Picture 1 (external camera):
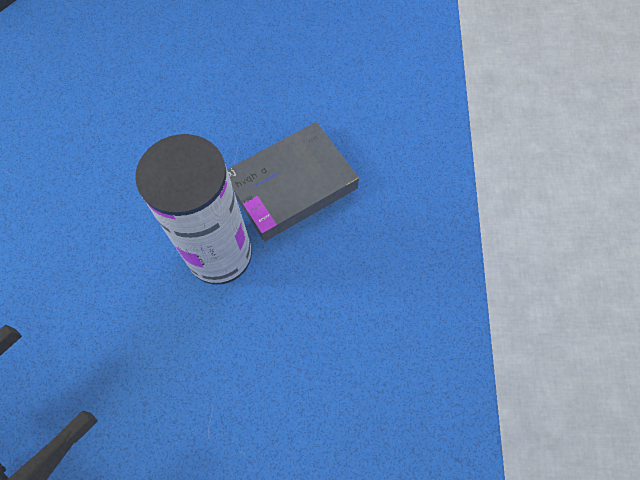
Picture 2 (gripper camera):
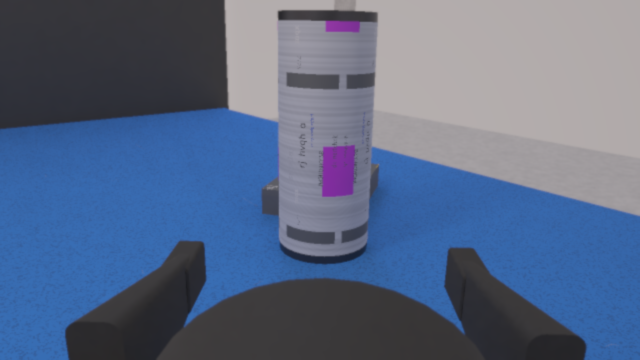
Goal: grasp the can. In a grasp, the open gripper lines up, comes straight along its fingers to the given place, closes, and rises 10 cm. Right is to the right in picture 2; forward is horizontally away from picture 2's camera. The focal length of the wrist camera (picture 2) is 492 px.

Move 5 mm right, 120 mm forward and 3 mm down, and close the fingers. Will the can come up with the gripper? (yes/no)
no

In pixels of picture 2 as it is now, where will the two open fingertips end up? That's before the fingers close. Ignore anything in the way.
(263, 167) and (399, 170)

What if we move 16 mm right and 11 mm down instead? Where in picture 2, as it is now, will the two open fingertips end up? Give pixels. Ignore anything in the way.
(258, 293) and (493, 300)

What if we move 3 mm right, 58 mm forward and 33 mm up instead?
(242, 120) and (426, 124)
